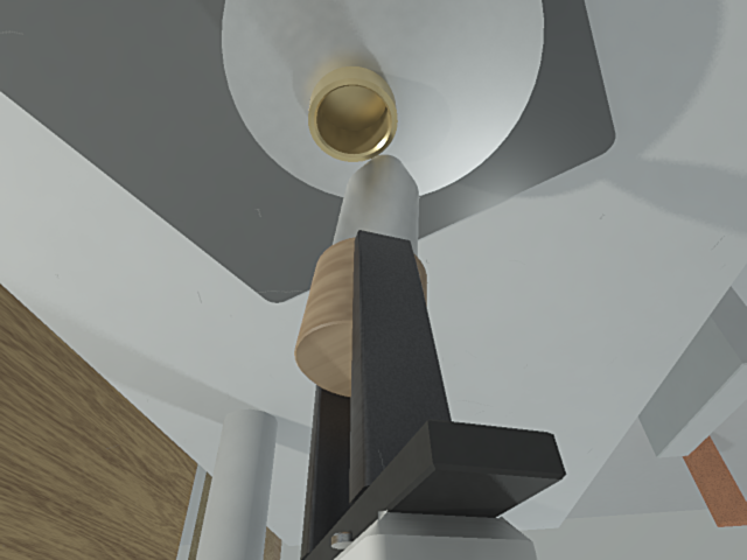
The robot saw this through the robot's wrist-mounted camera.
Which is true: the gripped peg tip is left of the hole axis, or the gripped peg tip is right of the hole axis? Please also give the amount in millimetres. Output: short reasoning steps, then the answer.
Tip at (385, 172), hole at (353, 123)
Gap along the axis ≈ 8.7 mm
Pushed straight in, it lands at (384, 160)
Its miss has a component of 29.2 px right
Scale that way ≈ 2.41 px/mm
Offset = 29.2 / 2.41 = 12.1 mm
=> Right, 12.1 mm
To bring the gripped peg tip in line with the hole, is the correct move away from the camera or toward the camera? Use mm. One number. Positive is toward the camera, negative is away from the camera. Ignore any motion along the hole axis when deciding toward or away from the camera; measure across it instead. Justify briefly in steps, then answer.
Tip at (385, 172), hole at (353, 123)
Gap along the axis ≈ 8.7 mm
Pushed straight in, it lands at (384, 160)
Its miss has a component of 39.2 px away from the camera
Scale that way ≈ 2.17 px/mm
Offset = 39.2 / 2.17 = 18.1 mm
=> 18.1
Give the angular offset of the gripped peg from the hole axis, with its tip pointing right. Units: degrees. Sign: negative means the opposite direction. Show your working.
Tip at (385, 172)
30 mm back along its center line: (379, 215)
If it were straight, that would be at (389, 218)
The difference has a component of 9.8 px left
At about 2.7 px/mm, that's 9.8 / 2.7 = 3.6 mm
Its rear end leans asin(3.6 / 30) = 7° that way, so its tip points right
=> 7
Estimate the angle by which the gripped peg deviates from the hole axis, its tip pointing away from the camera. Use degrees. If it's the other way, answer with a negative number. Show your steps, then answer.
If it were straight, the gripped peg would be seen about 34° from end-on
It's seen about 32° from end-on
Its rear end leans 34 - 32 = 2° toward the camera, so its tip points away from the camera
=> 2
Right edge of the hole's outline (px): (389, 121)
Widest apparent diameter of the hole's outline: 73 px
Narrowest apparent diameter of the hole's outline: 68 px
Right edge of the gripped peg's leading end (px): (405, 172)
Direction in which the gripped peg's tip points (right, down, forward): [0.09, -0.70, 0.71]
